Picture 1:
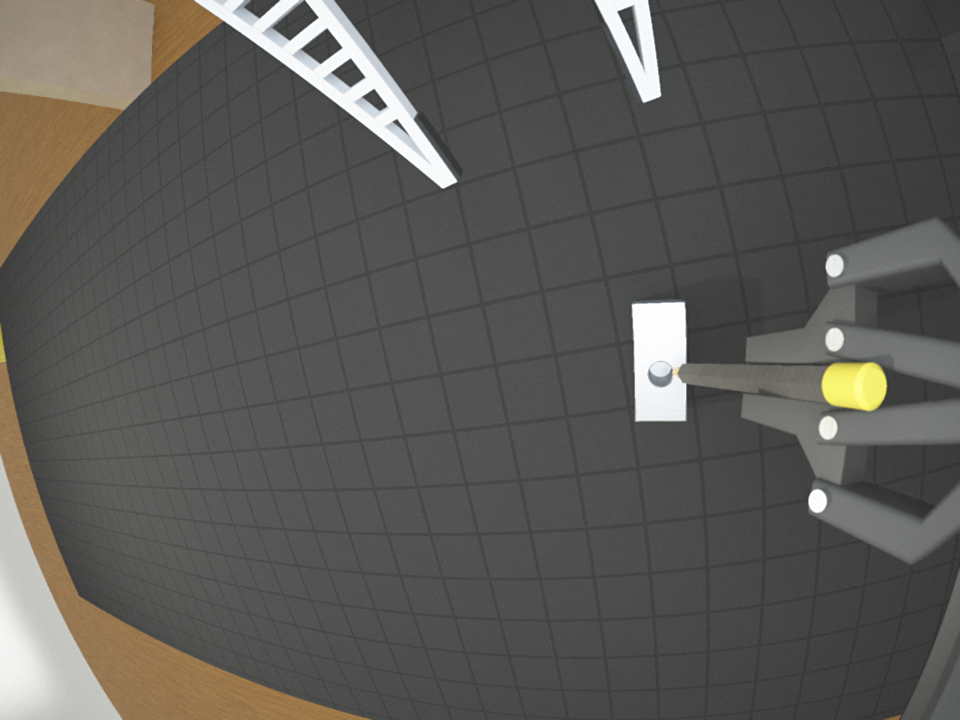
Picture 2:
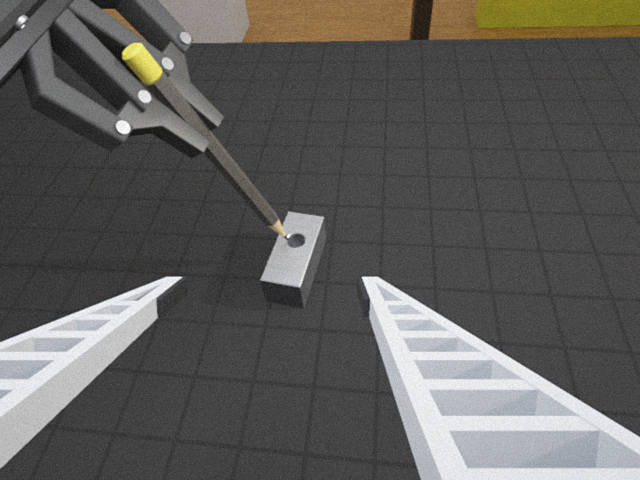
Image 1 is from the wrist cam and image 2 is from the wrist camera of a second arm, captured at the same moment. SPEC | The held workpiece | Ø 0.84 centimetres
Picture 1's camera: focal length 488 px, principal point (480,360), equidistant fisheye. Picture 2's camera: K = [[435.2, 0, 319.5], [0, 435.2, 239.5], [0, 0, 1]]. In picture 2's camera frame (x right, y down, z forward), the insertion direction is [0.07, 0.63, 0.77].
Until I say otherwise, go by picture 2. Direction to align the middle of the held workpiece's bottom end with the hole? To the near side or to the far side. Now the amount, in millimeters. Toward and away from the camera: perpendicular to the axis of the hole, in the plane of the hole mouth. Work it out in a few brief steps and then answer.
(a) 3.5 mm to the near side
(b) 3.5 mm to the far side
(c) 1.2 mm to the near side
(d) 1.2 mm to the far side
Leading end at (287,239), hole at (295,239)
Gap along the axis ≈ 0.3 mm
Pushed straight in, it lands at (287,239)
Its miss has a component of 1.6 px to the far side
Scale that way ≈ 1.36 px/mm
Offset = 1.6 / 1.36 = 1.2 mm
So: c
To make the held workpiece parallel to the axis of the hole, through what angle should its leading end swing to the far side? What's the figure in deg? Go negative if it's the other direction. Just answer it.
-1
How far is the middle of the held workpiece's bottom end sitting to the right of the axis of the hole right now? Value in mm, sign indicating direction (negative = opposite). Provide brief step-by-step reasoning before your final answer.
Leading end at (287,239), hole at (295,239)
Gap along the axis ≈ 0.3 mm
Pushed straight in, it lands at (287,239)
Its miss has a component of 8.0 px left
Scale that way ≈ 1.77 px/mm
Offset = 8.0 / 1.77 = 4.5 mm
So: -4.5
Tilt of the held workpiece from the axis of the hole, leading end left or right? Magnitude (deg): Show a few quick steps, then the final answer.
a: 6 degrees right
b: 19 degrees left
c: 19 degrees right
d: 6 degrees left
Leading end at (287,239)
50 mm back along its center line: (242,184)
If it were straight, that would be at (274,173)
The difference has a component of 33.6 px left
At about 2.1 px/mm, that's 33.6 / 2.1 = 16.0 mm
Its back end leans asin(16.0 / 50) = 19° that way, so its leading end points right
So: c
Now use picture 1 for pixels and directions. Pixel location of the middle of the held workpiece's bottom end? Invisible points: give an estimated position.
(671,372)
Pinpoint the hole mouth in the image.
(660,374)
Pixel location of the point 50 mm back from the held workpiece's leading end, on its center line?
(718,375)
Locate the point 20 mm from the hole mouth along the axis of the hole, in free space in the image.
(661,384)
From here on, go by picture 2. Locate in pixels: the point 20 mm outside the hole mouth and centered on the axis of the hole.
(291,216)
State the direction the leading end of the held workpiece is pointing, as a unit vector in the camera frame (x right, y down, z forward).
[0.38, 0.53, 0.76]
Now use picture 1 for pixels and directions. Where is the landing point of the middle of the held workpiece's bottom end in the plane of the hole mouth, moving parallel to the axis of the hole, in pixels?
(671,371)
